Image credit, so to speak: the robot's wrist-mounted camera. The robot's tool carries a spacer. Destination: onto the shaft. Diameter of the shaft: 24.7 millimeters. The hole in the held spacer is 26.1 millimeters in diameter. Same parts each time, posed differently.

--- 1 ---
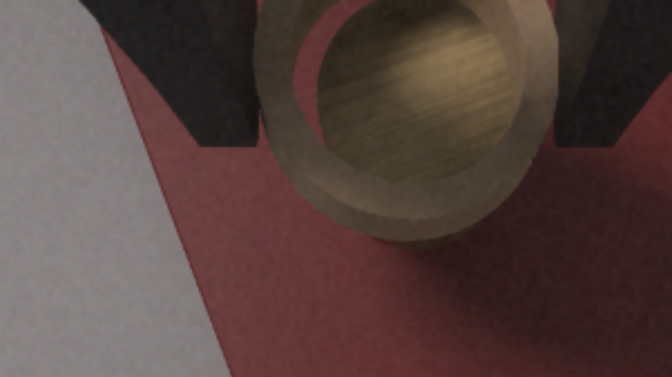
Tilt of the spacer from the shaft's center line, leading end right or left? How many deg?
left, 5°

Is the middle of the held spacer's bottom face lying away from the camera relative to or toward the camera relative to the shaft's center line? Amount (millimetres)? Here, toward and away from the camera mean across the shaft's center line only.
toward, 1.7 mm

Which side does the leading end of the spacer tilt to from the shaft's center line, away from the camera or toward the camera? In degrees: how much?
toward, 4°
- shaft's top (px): [417, 96]

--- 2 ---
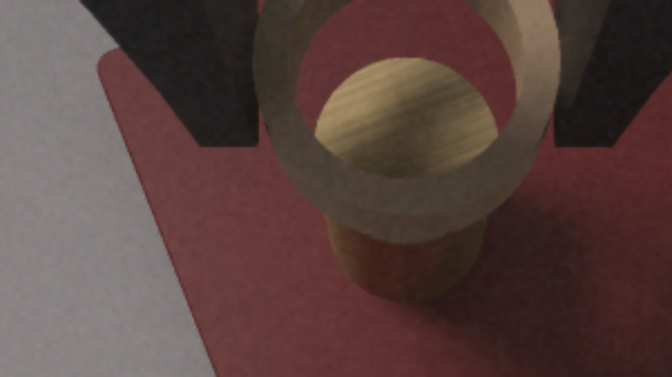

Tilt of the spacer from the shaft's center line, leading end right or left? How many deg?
0°

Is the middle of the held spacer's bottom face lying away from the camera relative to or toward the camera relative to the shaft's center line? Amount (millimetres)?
0.0 mm

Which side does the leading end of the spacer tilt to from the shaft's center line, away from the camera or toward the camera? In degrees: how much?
0°
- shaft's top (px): [406, 150]

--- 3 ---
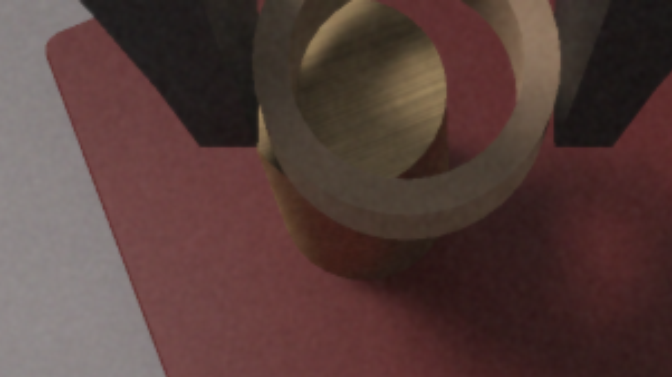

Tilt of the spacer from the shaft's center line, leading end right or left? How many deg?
left, 2°

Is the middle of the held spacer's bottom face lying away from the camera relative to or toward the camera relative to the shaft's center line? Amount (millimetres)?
toward, 3.2 mm

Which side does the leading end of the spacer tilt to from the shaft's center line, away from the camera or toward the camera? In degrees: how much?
away, 5°
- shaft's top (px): [344, 94]

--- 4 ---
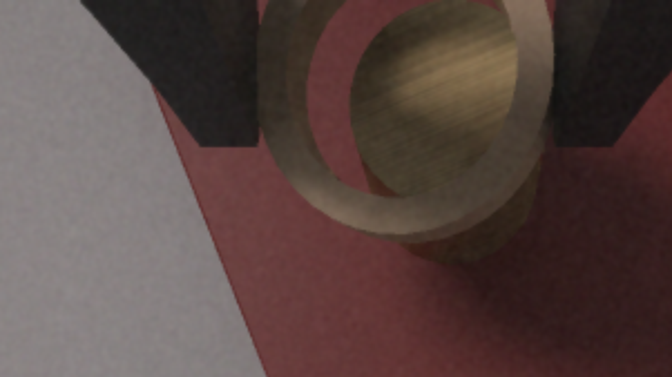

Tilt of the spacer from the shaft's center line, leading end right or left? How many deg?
right, 9°

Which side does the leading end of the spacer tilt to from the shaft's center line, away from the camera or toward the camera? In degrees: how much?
away, 7°
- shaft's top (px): [449, 104]

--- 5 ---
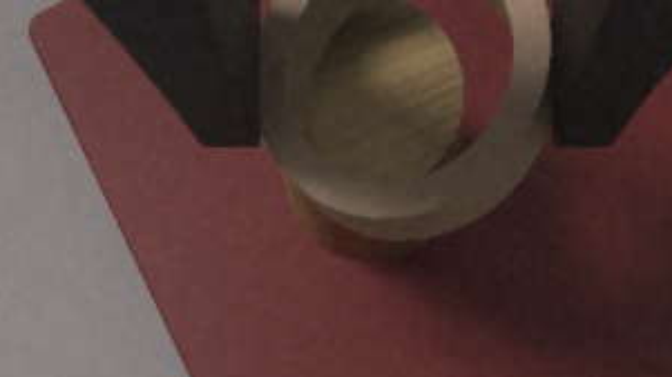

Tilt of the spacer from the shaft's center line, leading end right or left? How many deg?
right, 14°

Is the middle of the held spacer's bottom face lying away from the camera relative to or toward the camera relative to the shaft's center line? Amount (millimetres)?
toward, 2.5 mm

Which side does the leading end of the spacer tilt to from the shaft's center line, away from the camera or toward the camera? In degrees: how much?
toward, 1°
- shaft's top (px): [363, 93]

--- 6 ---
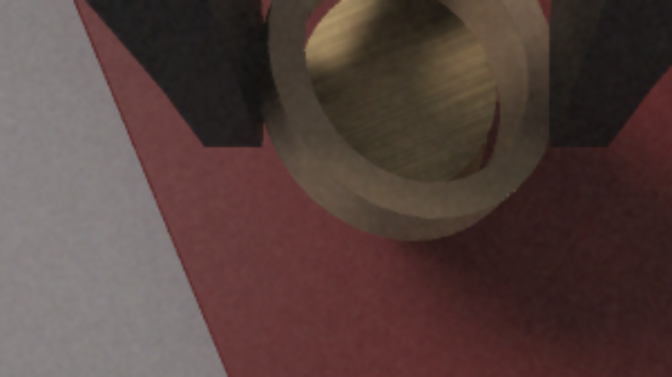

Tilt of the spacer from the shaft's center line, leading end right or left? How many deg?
left, 19°

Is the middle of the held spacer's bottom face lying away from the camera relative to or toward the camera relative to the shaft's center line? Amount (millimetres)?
toward, 2.6 mm

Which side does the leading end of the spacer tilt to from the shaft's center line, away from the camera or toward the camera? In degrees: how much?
toward, 8°
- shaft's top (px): [397, 90]

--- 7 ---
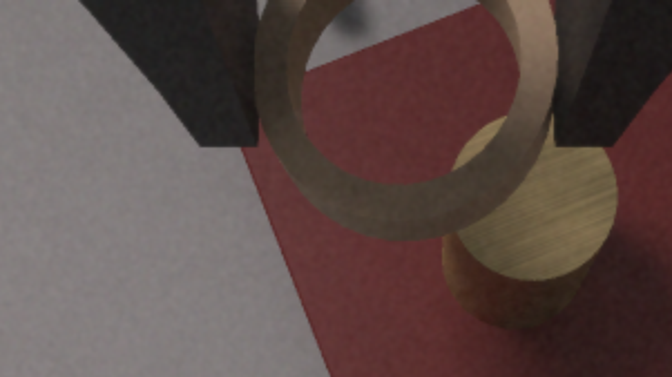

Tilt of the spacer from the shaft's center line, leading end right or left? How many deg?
right, 6°

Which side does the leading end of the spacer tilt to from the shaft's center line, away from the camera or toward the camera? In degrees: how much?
away, 4°
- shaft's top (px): [532, 195]

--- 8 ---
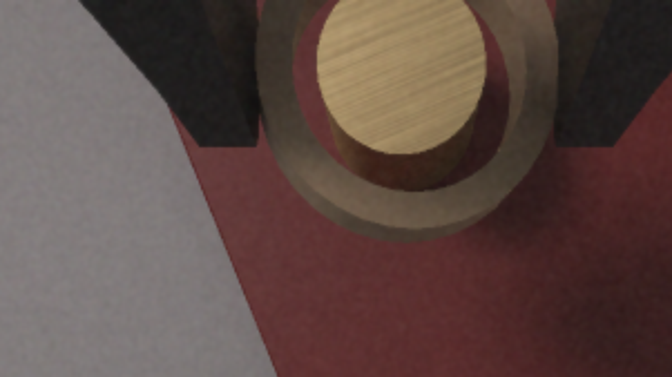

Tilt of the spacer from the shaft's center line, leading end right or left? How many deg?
left, 7°

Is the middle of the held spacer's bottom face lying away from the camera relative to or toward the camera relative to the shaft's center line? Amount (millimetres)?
toward, 12.9 mm

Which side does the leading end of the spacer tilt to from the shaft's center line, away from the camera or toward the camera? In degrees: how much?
toward, 2°
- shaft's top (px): [401, 64]
